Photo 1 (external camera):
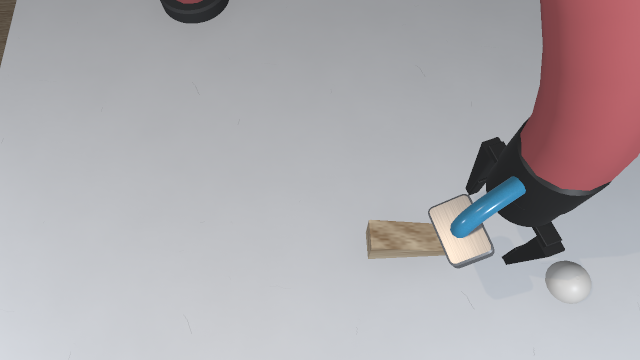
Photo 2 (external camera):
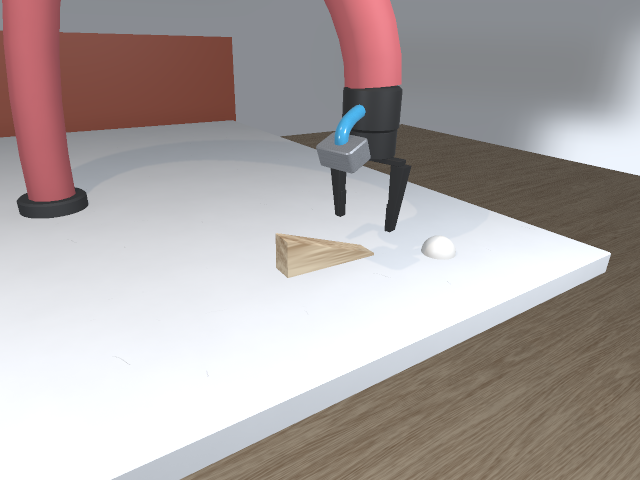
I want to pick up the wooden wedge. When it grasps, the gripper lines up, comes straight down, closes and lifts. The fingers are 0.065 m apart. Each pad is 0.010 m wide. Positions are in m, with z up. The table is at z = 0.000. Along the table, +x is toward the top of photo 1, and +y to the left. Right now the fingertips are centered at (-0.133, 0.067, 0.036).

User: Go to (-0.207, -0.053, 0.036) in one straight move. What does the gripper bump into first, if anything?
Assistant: Nothing
